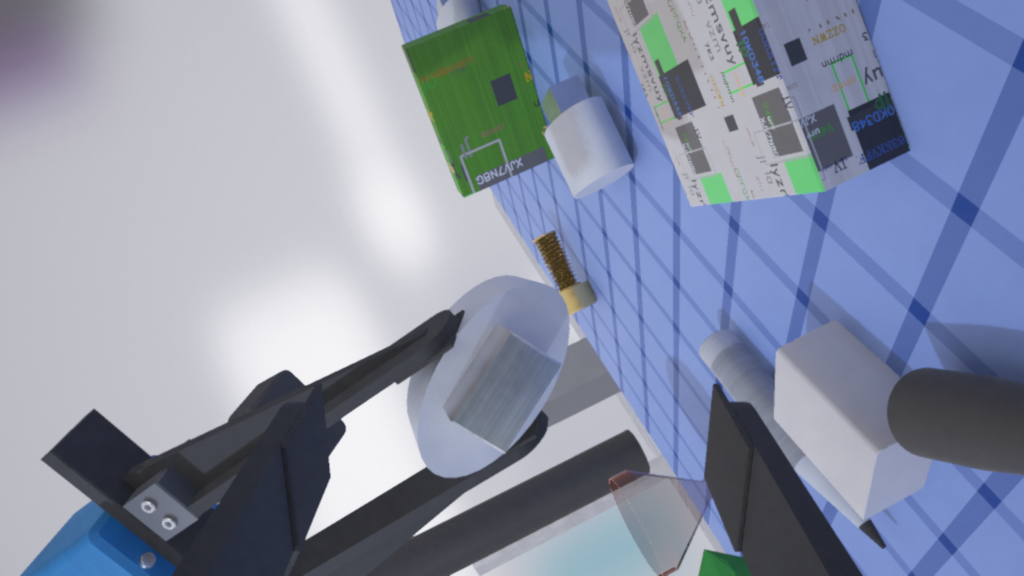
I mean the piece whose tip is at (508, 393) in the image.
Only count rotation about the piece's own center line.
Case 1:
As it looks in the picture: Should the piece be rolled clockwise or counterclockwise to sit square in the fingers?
Clockwise

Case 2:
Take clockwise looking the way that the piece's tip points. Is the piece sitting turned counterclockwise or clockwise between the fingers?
Clockwise
